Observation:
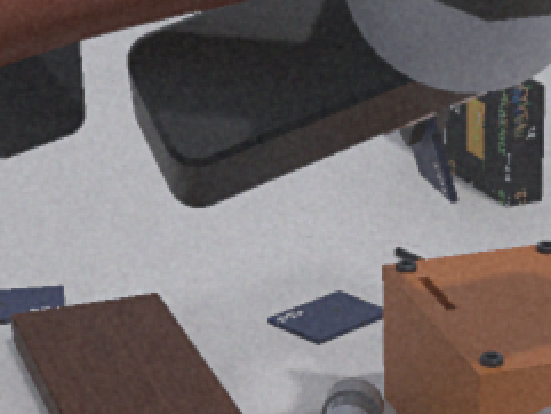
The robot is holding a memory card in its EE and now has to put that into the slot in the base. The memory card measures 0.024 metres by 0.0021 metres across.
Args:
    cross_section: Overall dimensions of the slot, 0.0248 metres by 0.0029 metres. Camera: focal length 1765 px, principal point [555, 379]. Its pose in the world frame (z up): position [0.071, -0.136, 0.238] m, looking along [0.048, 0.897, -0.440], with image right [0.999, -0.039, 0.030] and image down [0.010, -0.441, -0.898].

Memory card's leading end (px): [439, 187]
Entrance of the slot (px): [436, 292]
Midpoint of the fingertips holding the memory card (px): [417, 124]
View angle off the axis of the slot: 67 degrees
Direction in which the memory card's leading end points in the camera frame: [0.23, 0.81, 0.53]
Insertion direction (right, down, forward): [-0.03, 0.90, 0.44]
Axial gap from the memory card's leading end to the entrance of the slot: 31 mm
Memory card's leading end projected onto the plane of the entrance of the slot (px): [439, 294]
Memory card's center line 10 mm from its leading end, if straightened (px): [439, 152]
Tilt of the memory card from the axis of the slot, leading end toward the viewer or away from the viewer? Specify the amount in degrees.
Away, 6 degrees
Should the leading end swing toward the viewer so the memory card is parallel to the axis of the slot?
Yes
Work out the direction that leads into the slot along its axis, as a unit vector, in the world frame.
[0.00, 0.00, -1.00]
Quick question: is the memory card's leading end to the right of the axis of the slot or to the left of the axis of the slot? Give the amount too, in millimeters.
Right, 1 mm
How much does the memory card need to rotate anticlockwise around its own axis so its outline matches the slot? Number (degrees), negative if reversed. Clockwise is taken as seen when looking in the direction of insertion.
-1
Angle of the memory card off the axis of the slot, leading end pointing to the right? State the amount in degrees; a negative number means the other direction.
16
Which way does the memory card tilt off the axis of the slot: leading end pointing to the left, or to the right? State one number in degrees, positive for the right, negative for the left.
16
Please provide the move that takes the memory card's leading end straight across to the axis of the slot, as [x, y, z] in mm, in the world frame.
[-0.7, 1.5, 0.0]
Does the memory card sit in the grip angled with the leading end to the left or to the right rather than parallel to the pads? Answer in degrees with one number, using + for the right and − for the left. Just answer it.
0
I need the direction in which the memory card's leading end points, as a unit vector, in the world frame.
[0.27, 0.11, -0.96]
